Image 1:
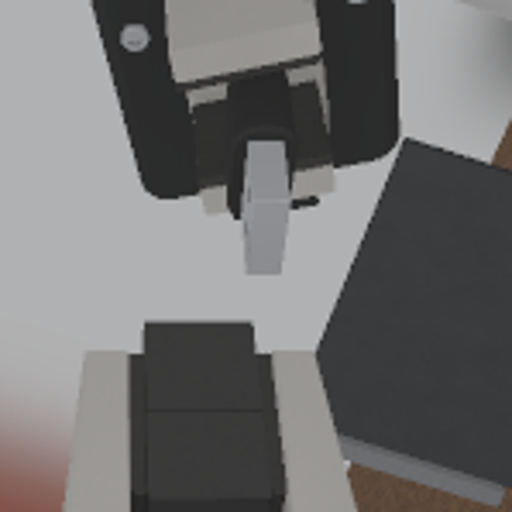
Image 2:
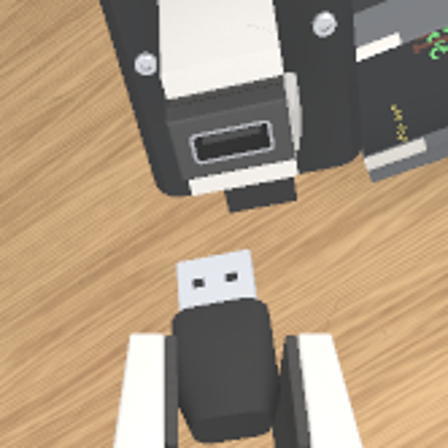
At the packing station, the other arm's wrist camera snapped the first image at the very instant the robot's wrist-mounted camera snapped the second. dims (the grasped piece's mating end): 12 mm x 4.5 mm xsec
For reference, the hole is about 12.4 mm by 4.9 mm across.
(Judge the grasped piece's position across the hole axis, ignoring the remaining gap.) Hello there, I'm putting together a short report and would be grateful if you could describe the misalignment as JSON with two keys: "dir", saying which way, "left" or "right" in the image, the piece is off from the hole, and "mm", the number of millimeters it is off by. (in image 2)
{"dir": "left", "mm": 4.2}
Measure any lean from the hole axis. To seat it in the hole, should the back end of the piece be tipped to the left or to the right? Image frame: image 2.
left
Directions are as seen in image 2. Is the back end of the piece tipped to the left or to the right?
right
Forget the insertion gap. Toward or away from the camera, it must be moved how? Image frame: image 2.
Toward the camera
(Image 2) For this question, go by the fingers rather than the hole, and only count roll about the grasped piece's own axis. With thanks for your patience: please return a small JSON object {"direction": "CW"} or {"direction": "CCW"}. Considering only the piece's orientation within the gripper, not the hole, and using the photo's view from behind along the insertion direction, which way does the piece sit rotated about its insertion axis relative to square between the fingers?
{"direction": "CCW"}
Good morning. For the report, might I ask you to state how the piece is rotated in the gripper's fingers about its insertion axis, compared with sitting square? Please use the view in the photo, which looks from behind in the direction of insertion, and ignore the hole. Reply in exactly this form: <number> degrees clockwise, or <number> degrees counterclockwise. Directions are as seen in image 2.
13 degrees counterclockwise
